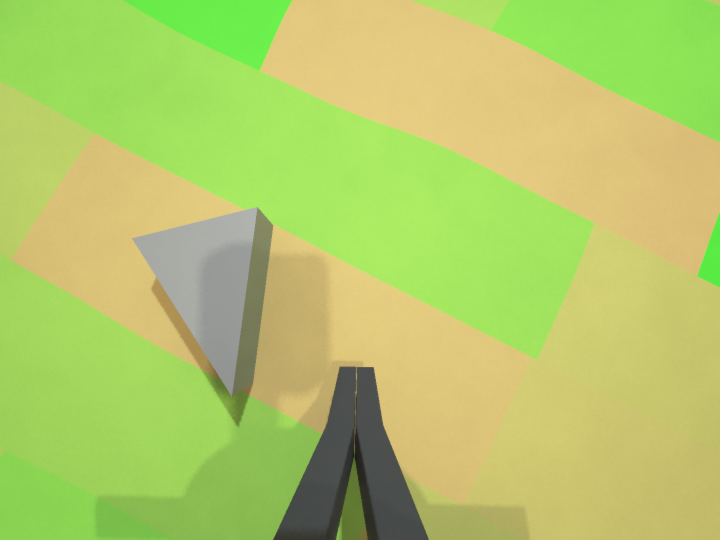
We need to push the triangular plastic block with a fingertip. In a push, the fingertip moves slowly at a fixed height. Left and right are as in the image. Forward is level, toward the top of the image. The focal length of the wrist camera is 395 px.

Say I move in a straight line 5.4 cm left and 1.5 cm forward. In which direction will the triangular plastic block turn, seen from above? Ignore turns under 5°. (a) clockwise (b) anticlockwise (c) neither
a

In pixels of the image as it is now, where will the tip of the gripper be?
(179, 334)

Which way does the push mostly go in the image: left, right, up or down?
left

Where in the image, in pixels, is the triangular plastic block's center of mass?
(220, 282)

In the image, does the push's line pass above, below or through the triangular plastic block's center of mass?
Below it
